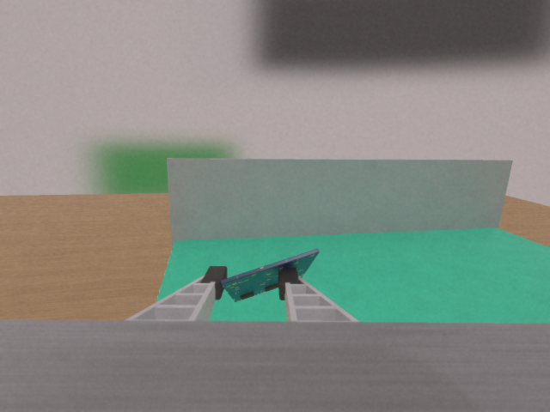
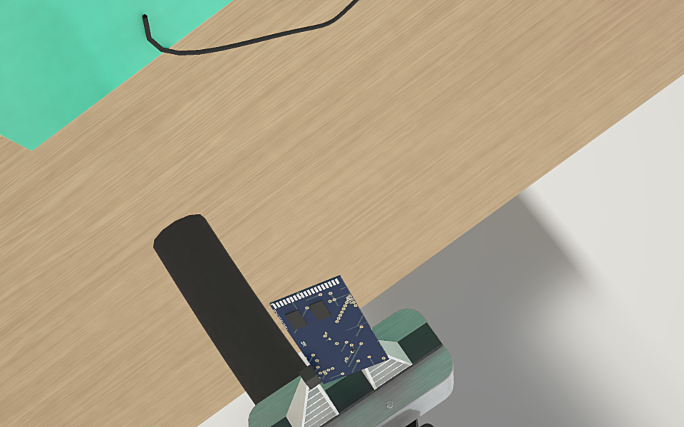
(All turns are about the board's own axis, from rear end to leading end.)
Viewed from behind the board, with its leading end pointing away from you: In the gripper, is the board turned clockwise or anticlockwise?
anticlockwise
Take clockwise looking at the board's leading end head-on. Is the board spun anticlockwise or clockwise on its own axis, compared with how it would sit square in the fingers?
clockwise
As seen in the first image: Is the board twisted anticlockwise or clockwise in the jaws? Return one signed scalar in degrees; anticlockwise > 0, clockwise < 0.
19
